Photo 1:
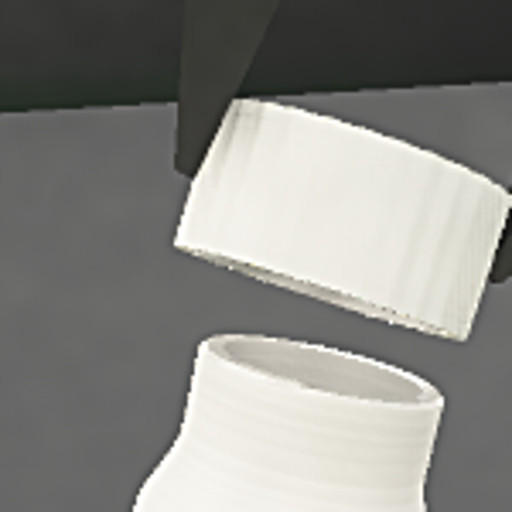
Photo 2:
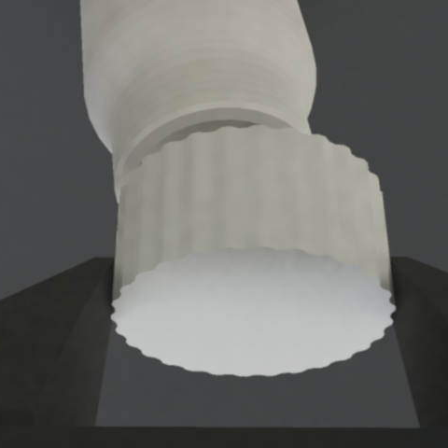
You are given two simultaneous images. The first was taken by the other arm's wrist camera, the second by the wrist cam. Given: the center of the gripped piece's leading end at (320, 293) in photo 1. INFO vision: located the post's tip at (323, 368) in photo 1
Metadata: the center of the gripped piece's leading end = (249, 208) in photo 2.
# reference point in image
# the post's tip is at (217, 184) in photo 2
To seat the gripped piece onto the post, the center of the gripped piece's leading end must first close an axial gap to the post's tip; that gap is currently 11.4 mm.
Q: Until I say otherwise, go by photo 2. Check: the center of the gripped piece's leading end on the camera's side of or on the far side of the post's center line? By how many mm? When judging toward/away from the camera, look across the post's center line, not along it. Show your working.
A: Photo 2: leading end at (249, 208), post at (217, 184)
Photo 1: leading end at (320, 293), post at (323, 368)
Let g be the gap along the axis, d the offset away from photo 2's camera, and s the offset to the right in photo 2
s ≈ 4.6 mm
In photo 2 it looks 4.9 mm out along the axis: 0.71 g + 0.7 d - 0.01 s = 4.9
In photo 1 it looks 10.2 mm out along the axis: 0.98 g + 0.17 d - 0.06 s = 10.2
Solving: g = 11.5 mm, d = -4.6 mm
Final answer: 4.6 mm to the camera's side
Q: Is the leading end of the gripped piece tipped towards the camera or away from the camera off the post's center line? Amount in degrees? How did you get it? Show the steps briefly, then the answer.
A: Leading end at (249, 208)
20 mm back along its center line: (251, 315)
If it were straight, that would be at (268, 303)
The difference has a component of 10.9 px away from the camera
At about 3.84 px/mm, that's 10.9 / 3.84 = 2.8 mm
Its tail end leans asin(2.8 / 20) = 8° that way, so its leading end points towards the camera
Final answer: 8° towards
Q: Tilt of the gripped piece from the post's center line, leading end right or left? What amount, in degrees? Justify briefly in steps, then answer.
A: Leading end at (249, 208)
20 mm back along its center line: (251, 315)
If it were straight, that would be at (268, 303)
The difference has a component of 18.9 px left
At about 6.51 px/mm, that's 18.9 / 6.51 = 2.9 mm
Its tail end leans asin(2.9 / 20) = 8° that way, so its leading end points right
Final answer: 8° right
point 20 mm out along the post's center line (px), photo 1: (353, 234)
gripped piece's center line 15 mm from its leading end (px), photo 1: (352, 191)
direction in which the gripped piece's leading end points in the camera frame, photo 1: [-0.31, 0.95, 0.09]
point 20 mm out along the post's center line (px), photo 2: (232, 269)
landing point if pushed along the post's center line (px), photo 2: (239, 161)
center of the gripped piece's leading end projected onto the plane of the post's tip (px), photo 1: (303, 370)
